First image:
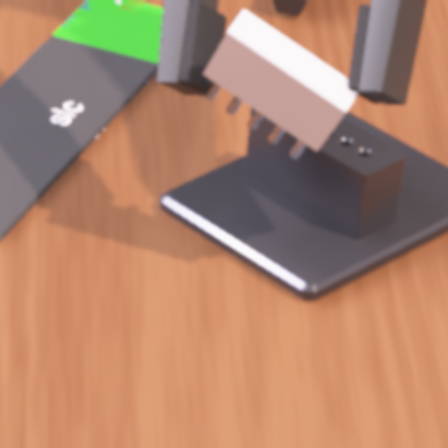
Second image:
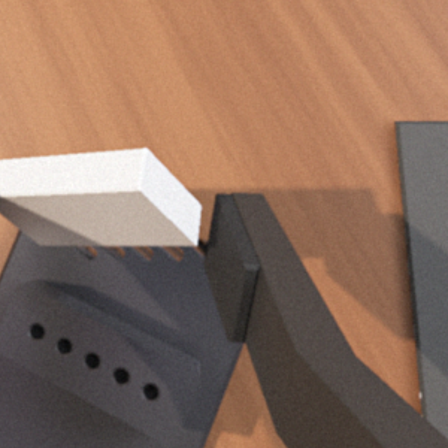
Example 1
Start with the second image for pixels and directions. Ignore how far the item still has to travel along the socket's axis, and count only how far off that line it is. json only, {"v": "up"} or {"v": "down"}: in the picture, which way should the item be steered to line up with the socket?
{"v": "down"}

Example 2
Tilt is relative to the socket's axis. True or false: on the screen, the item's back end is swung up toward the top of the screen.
True

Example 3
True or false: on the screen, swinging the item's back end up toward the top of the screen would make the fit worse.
True

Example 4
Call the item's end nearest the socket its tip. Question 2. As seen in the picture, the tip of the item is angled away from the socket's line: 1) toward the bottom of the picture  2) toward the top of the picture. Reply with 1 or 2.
1

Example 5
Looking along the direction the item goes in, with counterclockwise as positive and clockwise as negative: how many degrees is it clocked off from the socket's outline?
20.4°

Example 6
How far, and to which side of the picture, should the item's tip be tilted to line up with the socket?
22.0° to the left

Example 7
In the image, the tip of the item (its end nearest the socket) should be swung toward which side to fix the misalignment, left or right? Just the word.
left

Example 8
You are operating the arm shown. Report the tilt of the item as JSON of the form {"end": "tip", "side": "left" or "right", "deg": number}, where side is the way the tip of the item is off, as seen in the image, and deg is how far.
{"end": "tip", "side": "right", "deg": 22.0}

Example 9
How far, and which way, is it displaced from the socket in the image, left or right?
10.5 mm right

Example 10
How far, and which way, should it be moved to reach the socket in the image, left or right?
10.5 mm left

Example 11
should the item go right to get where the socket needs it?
no
